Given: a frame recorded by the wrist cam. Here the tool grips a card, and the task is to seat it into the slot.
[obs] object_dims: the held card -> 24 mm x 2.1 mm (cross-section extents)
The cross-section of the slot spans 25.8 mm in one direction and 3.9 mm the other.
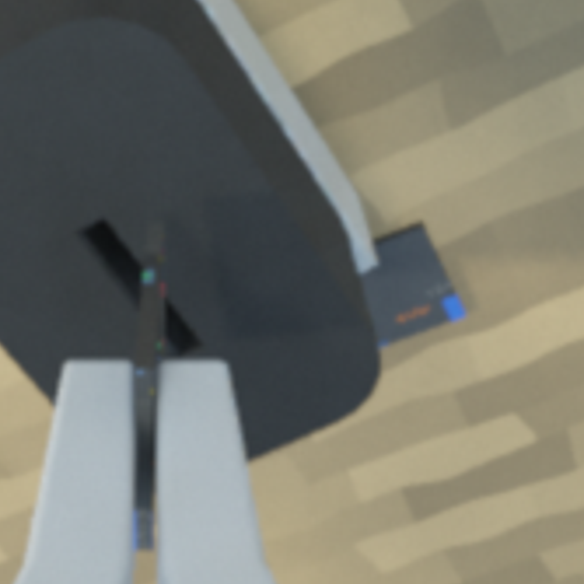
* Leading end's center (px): (156, 301)
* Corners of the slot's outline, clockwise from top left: (80, 233), (104, 220), (204, 348), (181, 359)
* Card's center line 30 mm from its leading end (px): (144, 452)
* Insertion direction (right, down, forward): [0.00, -0.49, 0.87]
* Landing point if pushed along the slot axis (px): (155, 276)
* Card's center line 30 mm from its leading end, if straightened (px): (158, 475)

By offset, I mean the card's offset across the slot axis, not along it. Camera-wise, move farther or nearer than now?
Farther

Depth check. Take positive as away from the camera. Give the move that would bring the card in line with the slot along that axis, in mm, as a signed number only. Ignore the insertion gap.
+2.7

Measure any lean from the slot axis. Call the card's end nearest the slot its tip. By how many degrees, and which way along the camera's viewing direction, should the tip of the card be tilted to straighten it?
6.2° toward the camera

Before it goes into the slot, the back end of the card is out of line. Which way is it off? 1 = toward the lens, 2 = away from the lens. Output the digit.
1

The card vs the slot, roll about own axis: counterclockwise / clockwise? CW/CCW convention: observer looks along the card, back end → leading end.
Clockwise

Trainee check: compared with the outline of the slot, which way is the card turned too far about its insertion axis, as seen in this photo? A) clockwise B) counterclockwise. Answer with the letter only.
A

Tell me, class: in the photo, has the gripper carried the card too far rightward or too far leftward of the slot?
It has carried it too far rightward.

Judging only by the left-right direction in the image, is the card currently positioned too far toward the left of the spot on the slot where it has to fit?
No

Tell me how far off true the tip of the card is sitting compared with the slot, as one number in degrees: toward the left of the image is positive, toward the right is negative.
-2.7°

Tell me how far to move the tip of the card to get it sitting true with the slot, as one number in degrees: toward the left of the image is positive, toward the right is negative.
2.7°
